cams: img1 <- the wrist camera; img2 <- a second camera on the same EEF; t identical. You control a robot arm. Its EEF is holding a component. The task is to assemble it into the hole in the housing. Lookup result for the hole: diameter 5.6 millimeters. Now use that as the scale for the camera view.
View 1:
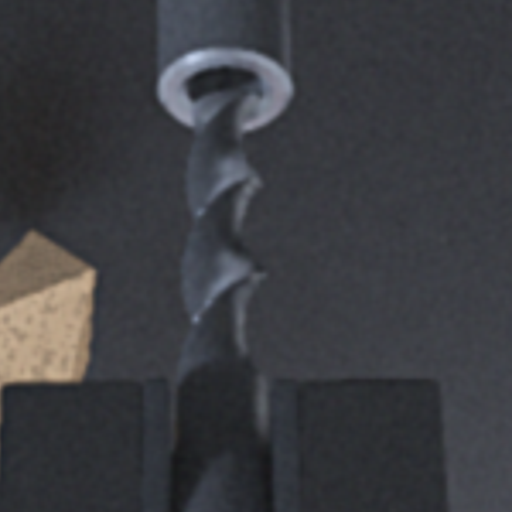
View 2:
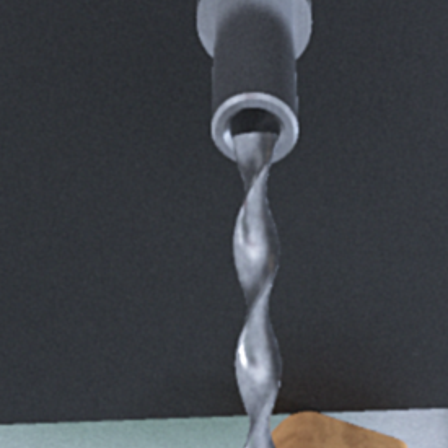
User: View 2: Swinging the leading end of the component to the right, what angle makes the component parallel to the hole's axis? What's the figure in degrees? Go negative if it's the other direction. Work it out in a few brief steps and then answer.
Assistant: Leading end at (254, 137)
30 mm back along its center line: (259, 419)
If it were straight, that would be at (255, 366)
The difference has a component of 3.8 px to the right
At about 9.98 px/mm, that's 3.8 / 9.98 = 0.4 mm
Its rear end leans asin(0.4 / 30) = 1° that way, so its leading end points to the left
Final answer: 1

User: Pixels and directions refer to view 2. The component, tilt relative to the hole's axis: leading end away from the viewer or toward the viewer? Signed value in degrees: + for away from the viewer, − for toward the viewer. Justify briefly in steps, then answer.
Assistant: If it were straight, the component would be seen about 40° from end-on
It's seen about 69° from end-on
Its rear end leans 69 - 40 = 29° away from the viewer, so its leading end points toward the viewer
Final answer: -29
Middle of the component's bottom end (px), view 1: (225, 106)
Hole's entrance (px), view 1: (225, 96)
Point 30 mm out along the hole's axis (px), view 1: (229, 484)
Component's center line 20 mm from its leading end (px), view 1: (224, 241)
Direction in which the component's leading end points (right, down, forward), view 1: [-0.03, -0.57, 0.82]
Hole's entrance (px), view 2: (254, 133)
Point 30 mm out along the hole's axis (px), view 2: (255, 361)
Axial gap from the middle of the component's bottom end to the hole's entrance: 0.7 mm
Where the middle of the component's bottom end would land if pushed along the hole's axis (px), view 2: (254, 132)
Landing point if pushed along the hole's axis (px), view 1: (225, 97)
